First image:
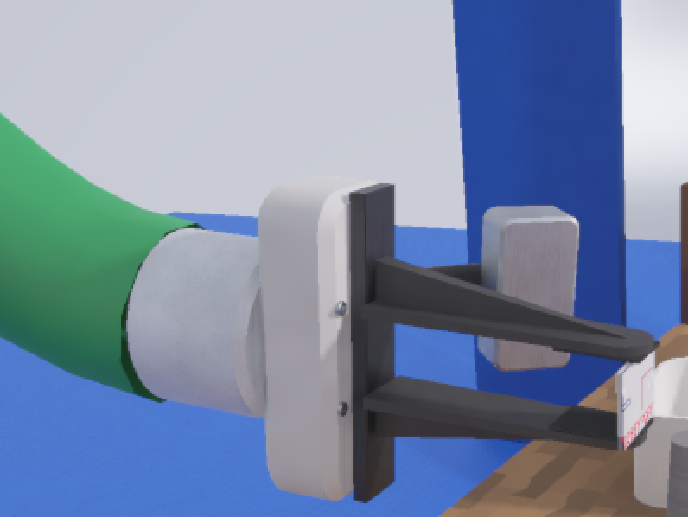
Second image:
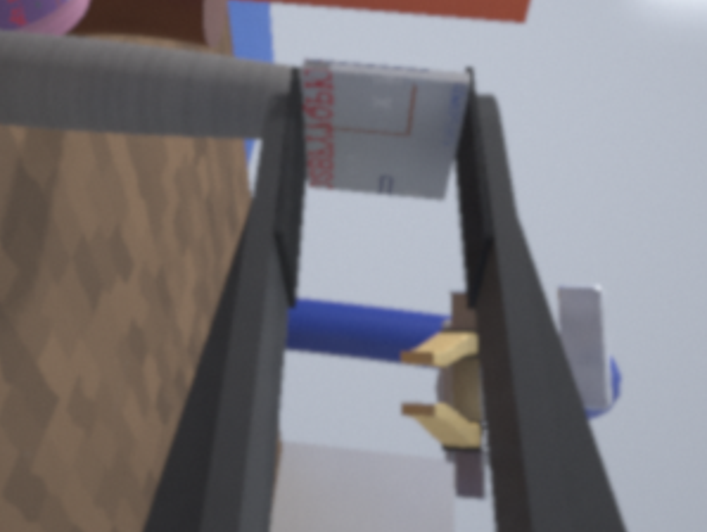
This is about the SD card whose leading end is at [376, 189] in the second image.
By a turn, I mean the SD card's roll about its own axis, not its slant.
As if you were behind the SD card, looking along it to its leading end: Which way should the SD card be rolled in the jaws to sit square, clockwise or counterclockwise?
counterclockwise

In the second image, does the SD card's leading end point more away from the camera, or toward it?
away

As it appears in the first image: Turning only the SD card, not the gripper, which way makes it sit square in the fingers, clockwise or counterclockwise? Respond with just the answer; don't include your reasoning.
clockwise

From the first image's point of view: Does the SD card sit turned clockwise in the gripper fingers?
no
